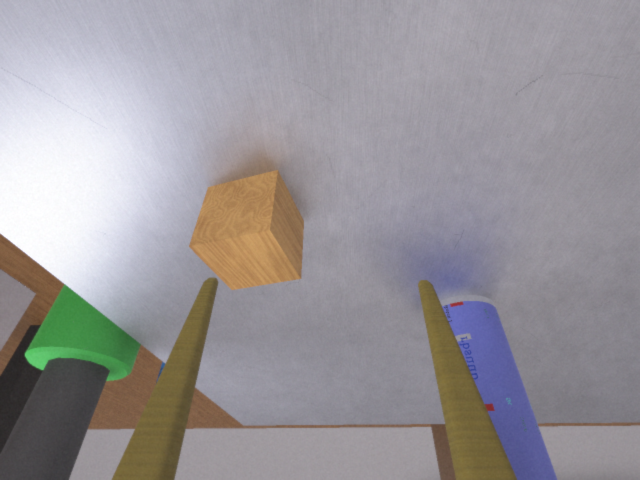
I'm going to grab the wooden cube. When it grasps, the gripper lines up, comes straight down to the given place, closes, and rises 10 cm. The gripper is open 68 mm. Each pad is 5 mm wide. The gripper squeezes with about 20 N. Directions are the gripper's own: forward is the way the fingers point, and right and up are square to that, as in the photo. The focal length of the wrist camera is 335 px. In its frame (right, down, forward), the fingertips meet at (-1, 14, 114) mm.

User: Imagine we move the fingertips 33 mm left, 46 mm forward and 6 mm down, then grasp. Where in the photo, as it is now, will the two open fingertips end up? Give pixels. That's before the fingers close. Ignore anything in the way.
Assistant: (166, 196) and (321, 198)

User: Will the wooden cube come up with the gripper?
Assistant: No
